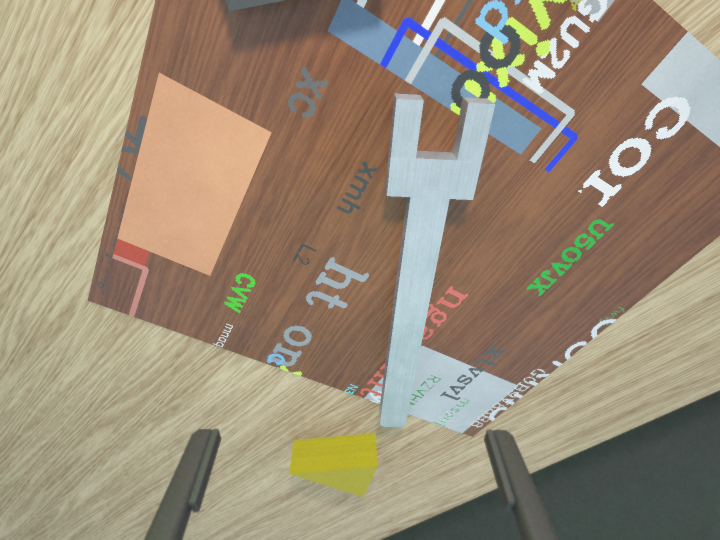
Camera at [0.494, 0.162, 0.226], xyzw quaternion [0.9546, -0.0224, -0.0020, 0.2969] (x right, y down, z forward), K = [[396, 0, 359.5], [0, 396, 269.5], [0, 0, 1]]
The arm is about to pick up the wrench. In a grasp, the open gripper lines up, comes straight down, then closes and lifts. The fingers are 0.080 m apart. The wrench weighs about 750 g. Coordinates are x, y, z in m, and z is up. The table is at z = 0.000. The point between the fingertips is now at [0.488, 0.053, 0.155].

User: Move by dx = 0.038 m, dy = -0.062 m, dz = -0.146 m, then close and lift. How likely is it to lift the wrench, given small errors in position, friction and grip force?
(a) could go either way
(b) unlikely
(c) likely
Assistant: c

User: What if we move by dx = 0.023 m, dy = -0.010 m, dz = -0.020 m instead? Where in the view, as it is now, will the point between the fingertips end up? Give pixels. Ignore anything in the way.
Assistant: [418, 396]

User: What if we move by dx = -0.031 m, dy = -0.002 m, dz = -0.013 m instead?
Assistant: [260, 405]

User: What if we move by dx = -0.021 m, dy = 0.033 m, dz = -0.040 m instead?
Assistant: [287, 270]

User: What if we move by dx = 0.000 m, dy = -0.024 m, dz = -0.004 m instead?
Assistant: [357, 464]

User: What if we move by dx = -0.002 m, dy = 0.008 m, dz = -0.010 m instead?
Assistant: [344, 391]

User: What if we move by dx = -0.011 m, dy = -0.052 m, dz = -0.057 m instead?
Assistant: [338, 392]

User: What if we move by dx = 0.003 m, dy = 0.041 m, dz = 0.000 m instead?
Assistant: [356, 333]

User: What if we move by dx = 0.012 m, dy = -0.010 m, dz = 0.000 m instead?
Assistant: [394, 450]
